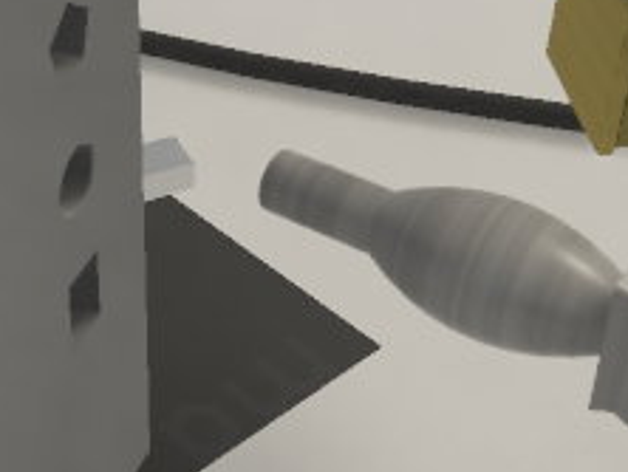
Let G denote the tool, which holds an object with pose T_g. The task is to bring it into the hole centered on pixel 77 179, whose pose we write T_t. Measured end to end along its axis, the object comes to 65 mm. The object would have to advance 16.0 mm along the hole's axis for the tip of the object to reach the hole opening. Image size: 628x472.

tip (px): (275, 178)
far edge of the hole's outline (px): (91, 182)
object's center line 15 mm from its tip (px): (439, 246)
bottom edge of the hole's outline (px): (68, 214)
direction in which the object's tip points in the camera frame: [-0.79, -0.33, 0.51]
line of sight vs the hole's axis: 67°
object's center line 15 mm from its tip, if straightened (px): (453, 226)
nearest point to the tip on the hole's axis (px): (253, 228)
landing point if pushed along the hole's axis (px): (102, 132)
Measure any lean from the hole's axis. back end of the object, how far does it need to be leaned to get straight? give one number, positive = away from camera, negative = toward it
+9°
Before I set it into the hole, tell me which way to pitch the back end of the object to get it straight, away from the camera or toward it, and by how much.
Away from the camera by 9°
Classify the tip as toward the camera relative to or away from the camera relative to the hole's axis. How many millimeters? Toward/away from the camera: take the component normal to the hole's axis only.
away, 2.5 mm
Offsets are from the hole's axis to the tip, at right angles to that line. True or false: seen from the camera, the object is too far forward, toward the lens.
False
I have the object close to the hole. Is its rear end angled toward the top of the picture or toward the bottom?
Bottom
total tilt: 12°
